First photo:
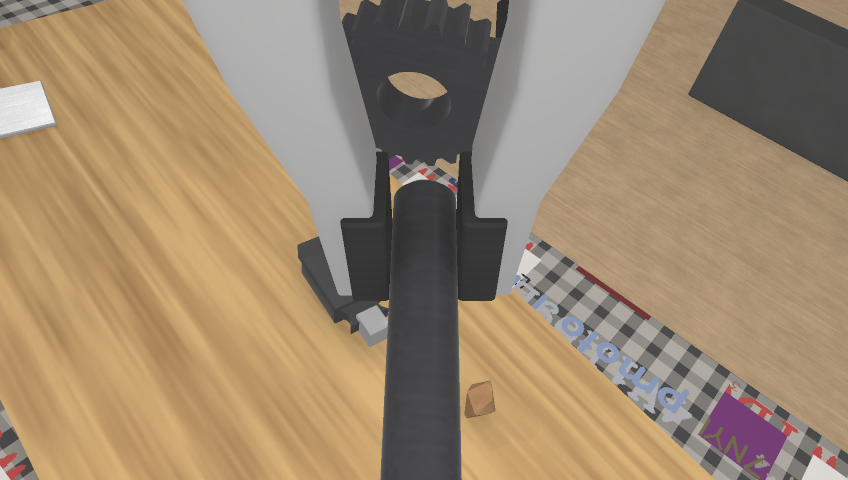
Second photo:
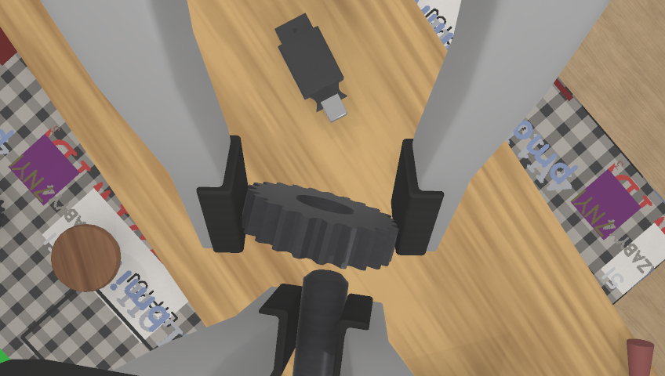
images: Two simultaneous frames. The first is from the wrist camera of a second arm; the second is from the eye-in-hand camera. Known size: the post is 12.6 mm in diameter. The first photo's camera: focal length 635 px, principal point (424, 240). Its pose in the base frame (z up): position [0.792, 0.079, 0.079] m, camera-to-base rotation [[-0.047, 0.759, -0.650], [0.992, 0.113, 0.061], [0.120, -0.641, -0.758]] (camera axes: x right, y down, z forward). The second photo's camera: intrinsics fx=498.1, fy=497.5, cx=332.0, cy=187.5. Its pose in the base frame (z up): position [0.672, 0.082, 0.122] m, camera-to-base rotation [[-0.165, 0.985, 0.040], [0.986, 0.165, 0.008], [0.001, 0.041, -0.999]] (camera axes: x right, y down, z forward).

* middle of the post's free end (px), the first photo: (424, 193)
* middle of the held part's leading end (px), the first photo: (413, 101)
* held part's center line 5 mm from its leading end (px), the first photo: (417, 84)
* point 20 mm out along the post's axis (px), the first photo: (425, 122)
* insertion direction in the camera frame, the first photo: [-0.01, 0.83, -0.56]
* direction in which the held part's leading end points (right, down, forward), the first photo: [-0.15, 0.81, -0.56]
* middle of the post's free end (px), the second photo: (326, 275)
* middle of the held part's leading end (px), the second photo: (315, 239)
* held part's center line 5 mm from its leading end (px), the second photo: (321, 220)
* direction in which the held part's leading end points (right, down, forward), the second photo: [-0.25, 0.96, 0.15]
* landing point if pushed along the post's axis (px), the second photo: (310, 289)
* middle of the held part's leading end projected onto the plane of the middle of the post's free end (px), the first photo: (412, 150)
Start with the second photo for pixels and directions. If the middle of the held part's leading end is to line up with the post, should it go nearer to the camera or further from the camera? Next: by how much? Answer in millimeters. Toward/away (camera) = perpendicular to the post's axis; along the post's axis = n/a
12.5 mm further
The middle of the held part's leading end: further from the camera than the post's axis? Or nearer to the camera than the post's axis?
nearer
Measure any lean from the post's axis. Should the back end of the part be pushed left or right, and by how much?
Left, 8.0°
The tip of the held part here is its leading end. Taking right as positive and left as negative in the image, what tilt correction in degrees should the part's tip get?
8.0°
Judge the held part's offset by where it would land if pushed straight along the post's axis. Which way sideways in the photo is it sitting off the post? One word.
left
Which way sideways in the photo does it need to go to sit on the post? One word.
right
